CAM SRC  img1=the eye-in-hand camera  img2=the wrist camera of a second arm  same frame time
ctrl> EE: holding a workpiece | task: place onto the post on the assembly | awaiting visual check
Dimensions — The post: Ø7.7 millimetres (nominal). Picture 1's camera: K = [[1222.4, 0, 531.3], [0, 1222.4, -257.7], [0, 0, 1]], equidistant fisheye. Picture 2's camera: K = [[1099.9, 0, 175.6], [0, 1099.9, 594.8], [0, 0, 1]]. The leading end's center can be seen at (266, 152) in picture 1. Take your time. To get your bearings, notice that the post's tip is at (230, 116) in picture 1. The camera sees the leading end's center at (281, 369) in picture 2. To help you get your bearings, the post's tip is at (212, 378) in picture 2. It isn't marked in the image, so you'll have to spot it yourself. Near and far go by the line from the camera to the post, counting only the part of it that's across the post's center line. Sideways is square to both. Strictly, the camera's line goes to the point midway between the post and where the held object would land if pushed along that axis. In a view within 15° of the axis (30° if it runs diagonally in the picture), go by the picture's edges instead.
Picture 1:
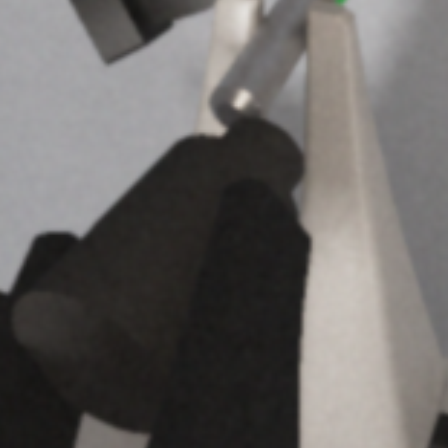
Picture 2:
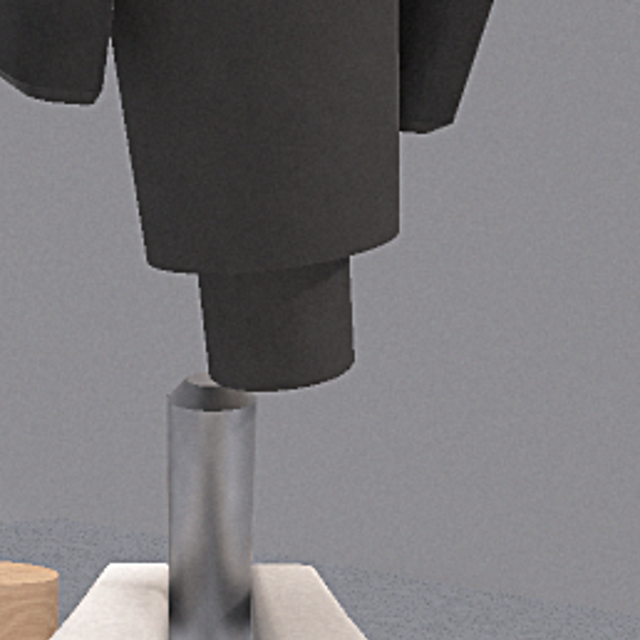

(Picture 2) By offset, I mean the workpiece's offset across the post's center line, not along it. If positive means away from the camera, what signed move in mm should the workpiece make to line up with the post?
+3.0 mm
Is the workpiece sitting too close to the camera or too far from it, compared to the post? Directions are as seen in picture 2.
Too close
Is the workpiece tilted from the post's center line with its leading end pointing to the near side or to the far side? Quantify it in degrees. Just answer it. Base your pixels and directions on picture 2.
1° to the far side
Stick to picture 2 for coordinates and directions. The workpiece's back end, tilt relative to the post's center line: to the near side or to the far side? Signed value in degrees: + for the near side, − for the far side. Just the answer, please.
1
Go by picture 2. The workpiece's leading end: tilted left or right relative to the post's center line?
Right
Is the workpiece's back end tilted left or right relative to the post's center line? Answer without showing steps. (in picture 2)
Left
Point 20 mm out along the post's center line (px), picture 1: (169, 209)
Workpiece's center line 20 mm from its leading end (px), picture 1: (190, 245)
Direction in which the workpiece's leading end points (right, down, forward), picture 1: [0.29, -0.31, 0.91]
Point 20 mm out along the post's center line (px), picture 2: (215, 121)
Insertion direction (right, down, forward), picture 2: [0.00, 0.89, 0.46]
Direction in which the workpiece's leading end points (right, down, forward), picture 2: [0.13, 0.88, 0.46]
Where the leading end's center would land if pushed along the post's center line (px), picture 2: (280, 390)
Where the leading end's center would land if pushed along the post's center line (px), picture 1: (270, 144)
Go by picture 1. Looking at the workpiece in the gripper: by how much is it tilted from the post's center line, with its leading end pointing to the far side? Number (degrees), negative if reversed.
-4
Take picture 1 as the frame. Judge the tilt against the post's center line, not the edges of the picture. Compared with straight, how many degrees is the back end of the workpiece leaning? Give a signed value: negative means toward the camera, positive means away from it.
+4°
